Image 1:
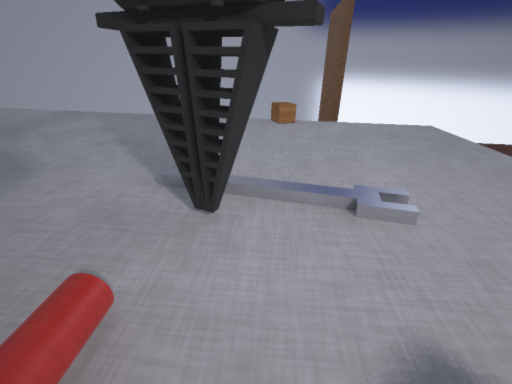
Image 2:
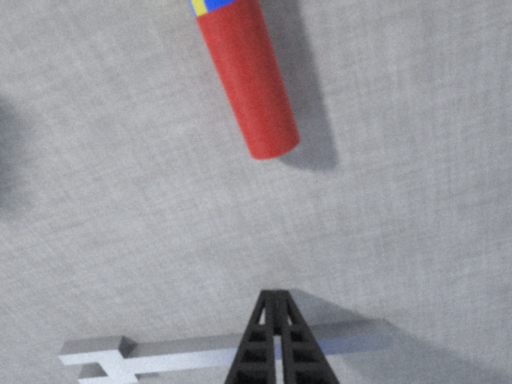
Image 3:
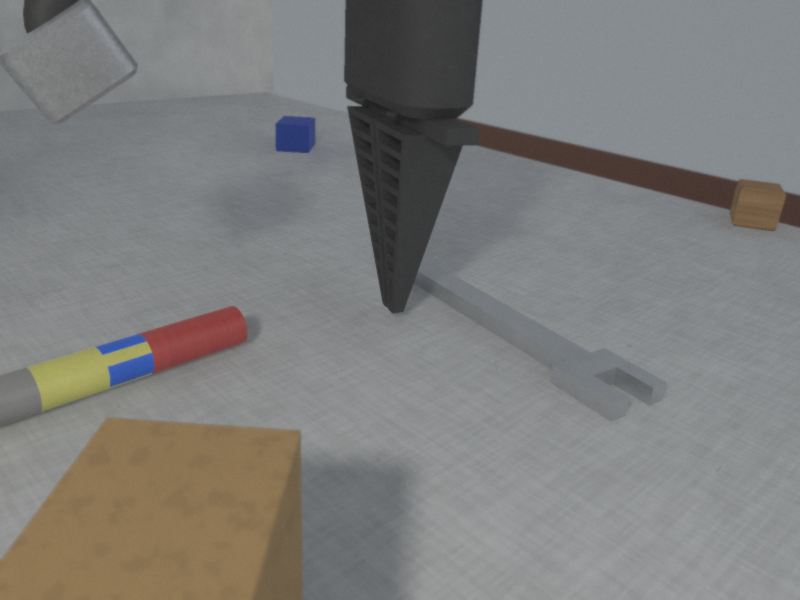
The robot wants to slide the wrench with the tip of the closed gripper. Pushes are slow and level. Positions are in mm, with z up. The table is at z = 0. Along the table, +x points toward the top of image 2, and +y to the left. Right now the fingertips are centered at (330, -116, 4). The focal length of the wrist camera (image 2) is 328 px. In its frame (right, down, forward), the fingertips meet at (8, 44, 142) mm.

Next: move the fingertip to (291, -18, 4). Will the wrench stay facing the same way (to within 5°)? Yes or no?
Yes

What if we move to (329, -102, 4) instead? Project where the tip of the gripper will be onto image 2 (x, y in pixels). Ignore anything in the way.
(241, 294)
